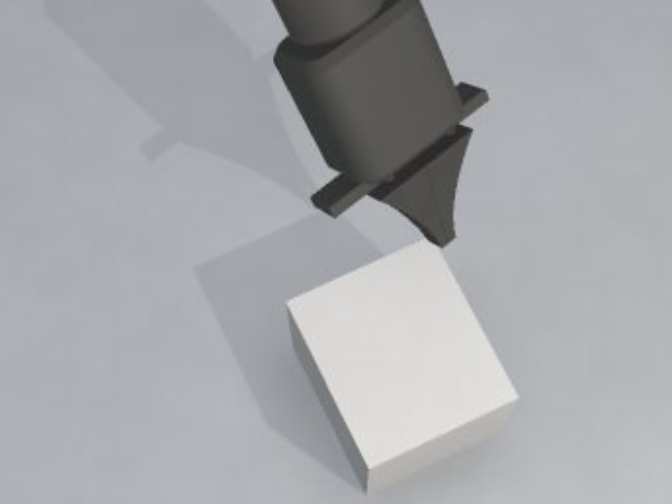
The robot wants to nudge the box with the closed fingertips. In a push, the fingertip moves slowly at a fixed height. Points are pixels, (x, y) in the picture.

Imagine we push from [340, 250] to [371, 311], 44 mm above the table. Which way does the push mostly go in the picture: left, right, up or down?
down

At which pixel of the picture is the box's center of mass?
[397, 371]

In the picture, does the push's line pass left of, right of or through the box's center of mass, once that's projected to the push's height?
Through it

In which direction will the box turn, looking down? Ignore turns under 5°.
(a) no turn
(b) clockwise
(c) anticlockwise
a
